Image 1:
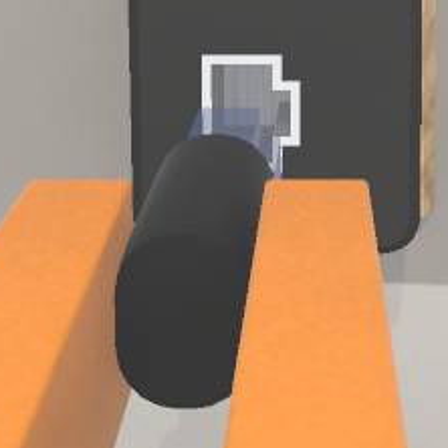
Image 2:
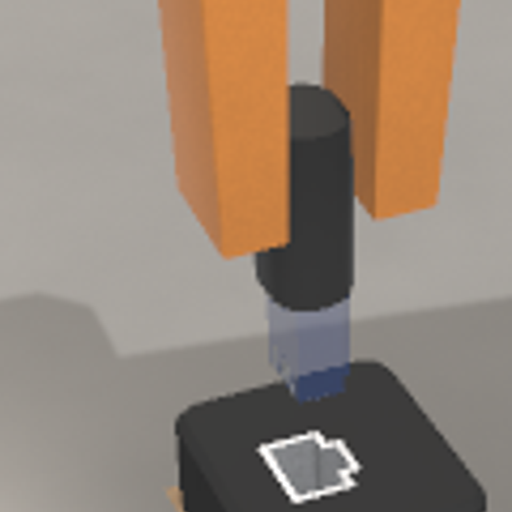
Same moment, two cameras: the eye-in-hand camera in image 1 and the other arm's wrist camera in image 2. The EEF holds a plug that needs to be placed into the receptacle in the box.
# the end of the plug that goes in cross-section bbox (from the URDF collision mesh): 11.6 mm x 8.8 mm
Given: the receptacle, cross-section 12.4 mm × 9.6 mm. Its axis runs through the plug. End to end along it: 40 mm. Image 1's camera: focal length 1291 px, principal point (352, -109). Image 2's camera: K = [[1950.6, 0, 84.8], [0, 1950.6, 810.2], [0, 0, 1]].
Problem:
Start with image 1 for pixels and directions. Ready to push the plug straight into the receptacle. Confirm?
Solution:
Yes. It's lined up and straight, so slide it straight in.
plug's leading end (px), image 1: (230, 158)
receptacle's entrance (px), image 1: (242, 113)
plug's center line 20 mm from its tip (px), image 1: (211, 227)
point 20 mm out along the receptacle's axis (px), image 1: (226, 168)
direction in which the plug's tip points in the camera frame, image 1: [0.00, -0.12, 0.99]
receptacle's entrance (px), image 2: (306, 466)
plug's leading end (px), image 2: (305, 376)
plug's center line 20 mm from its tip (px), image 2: (303, 250)
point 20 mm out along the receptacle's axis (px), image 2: (303, 350)
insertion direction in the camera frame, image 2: [0.10, 0.69, 0.72]
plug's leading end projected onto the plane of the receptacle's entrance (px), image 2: (307, 467)
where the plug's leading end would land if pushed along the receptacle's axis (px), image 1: (242, 115)
